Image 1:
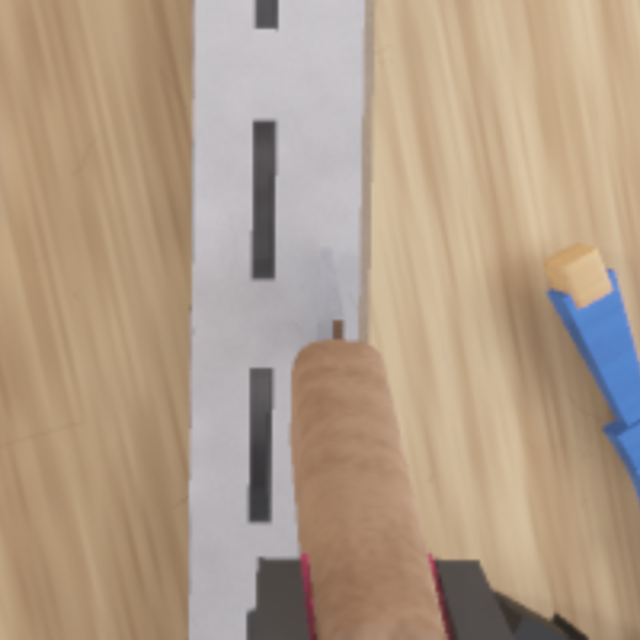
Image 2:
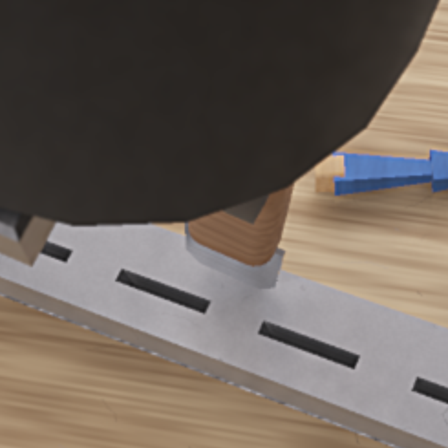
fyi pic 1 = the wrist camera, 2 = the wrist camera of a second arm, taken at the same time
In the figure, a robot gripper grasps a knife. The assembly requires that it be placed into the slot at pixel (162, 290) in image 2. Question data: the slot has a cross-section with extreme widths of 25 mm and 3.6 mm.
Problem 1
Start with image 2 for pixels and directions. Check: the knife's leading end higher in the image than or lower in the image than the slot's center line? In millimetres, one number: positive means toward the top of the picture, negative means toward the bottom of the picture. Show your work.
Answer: Tip at (230,275), slot at (162,290)
Gap along the axis ≈ 2.1 mm
Pushed straight in, it lands at (232,278)
Its miss has a component of 10.0 px toward the top of the picture
Scale that way ≈ 3.84 px/mm
Offset = 10.0 / 3.84 = 2.6 mm
=> 2.6

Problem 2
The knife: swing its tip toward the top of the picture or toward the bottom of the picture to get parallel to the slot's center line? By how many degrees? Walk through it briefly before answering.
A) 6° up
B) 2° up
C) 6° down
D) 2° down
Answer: Tip at (230,275)
30 mm back along its center line: (234,237)
If it were straight, that would be at (203,224)
The difference has a component of 12.3 px toward the bottom of the picture
At about 4.25 px/mm, that's 12.3 / 4.25 = 2.9 mm
Its rear end leans asin(2.9 / 30) = 6° that way, so its tip points toward the top of the picture
=> C

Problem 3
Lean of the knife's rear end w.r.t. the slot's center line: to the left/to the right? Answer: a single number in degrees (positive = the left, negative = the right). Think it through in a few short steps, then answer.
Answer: Tip at (230,275)
30 mm back along its center line: (234,237)
If it were straight, that would be at (203,224)
The difference has a component of 31.0 px to the right
At about 4.57 px/mm, that's 31.0 / 4.57 = 6.8 mm
Its rear end leans asin(6.8 / 30) = 13° that way, so its tip points to the left
=> -13
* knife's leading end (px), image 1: (320,297)
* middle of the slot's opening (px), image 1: (264,200)
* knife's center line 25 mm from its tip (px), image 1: (331,369)
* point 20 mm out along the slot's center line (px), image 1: (268,214)
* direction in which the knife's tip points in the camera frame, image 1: [0.00, -0.32, 0.95]
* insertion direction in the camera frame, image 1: [-0.01, -0.07, 1.00]
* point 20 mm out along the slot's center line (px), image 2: (140,260)
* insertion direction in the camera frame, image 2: [0.11, 0.40, 0.91]
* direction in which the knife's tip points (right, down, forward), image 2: [-0.12, 0.31, 0.94]
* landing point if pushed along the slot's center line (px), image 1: (319,294)
